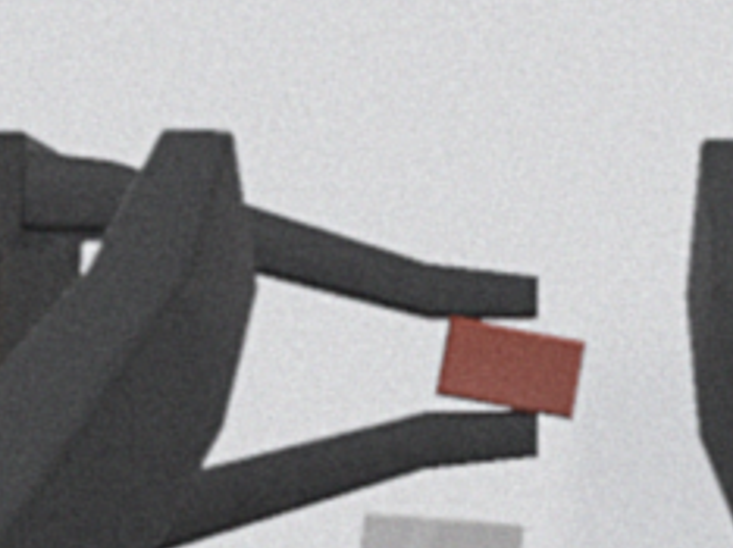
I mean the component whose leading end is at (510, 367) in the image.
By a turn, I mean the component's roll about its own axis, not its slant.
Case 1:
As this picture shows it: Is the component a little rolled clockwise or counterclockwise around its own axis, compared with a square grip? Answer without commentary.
Clockwise
